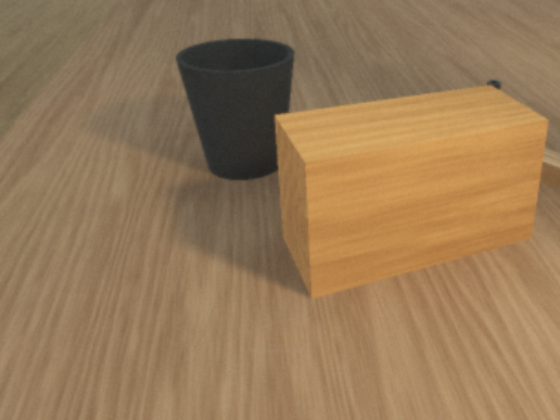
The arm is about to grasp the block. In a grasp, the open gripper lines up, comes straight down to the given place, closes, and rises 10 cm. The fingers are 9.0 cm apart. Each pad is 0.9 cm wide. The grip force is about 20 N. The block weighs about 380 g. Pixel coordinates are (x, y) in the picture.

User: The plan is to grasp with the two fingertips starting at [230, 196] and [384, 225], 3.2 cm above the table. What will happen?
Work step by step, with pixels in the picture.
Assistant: Way in: a finger hits the block at [401, 146].
Answer: A finger hits the block on the way in.
